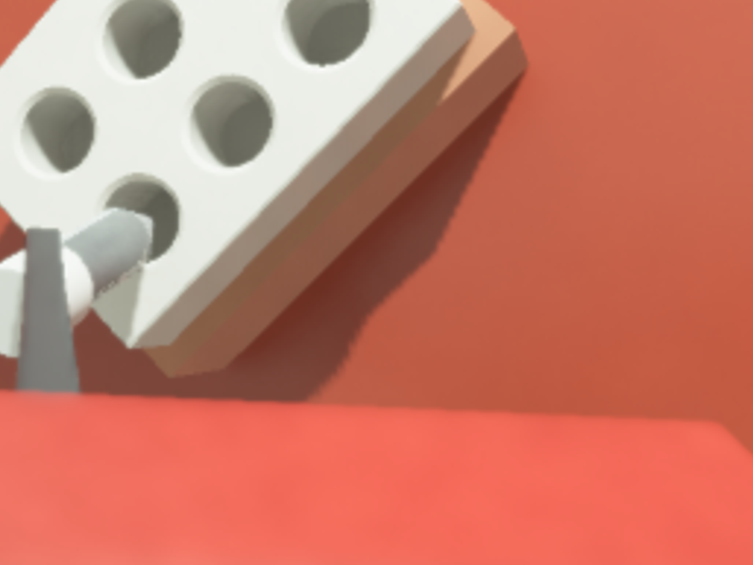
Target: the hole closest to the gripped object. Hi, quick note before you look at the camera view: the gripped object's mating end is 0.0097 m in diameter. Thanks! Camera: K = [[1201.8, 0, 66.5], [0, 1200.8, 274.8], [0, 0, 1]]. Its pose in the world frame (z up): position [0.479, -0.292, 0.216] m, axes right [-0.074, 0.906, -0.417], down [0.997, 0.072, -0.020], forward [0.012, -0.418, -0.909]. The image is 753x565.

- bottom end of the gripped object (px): [145, 224]
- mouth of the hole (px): [137, 221]
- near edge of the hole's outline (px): [176, 228]
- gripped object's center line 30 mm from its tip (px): [47, 289]
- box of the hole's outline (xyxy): [98, 179, 176, 263]
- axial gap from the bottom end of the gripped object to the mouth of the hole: 1.7 mm
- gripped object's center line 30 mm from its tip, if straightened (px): [59, 210]
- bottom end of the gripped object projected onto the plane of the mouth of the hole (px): [149, 224]

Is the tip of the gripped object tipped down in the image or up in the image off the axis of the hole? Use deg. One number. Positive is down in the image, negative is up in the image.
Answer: -19.8

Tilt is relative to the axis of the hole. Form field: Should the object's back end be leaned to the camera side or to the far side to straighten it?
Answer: The back end should be leaned 1.6° to the camera side.

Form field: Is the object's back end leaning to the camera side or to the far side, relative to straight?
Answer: The back end leans 1.6° to the far side.

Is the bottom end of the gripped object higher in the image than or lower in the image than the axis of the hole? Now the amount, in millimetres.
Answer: lower, 0.2 mm

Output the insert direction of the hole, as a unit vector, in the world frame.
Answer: [0.00, 0.00, -1.00]

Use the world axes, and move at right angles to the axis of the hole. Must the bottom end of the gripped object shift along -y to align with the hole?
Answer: yes

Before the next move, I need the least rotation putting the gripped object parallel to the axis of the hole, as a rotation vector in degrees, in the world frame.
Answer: [-4, -20, 0]

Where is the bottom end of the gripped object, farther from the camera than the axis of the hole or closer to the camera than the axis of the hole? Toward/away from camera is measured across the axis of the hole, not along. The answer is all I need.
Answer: closer

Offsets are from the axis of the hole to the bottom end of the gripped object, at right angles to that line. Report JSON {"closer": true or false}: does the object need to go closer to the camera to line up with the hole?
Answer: {"closer": false}
